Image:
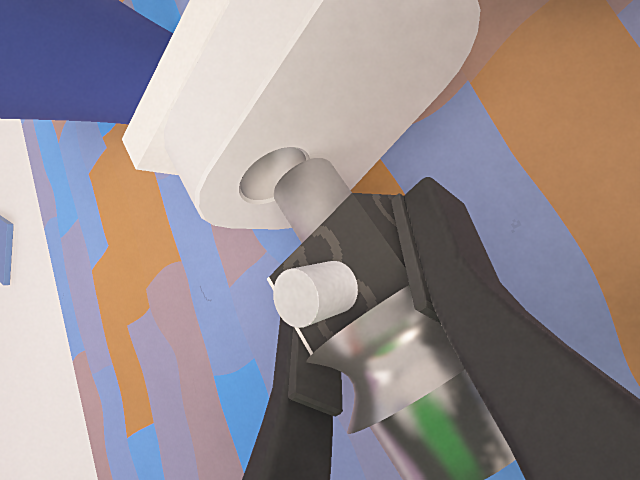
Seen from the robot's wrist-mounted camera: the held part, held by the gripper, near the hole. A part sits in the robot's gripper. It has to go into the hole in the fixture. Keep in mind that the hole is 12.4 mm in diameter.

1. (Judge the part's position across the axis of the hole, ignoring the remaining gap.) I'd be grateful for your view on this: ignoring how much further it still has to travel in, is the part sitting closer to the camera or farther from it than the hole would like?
farther

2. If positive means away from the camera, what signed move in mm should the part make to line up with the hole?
-4.6 mm

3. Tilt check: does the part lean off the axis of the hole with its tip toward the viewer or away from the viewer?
toward

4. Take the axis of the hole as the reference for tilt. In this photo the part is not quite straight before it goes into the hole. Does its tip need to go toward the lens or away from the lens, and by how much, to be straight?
Away from the lens, 4°

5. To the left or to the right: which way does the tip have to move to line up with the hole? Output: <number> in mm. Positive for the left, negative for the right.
3.5

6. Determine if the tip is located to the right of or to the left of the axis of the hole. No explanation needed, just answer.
right
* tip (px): (302, 180)
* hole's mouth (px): (275, 177)
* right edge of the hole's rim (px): (306, 157)
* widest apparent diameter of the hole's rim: 73 px
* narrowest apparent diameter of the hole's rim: 41 px
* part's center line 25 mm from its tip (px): (380, 297)

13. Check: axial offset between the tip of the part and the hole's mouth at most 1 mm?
yes
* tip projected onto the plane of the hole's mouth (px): (300, 178)
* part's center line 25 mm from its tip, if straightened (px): (379, 295)
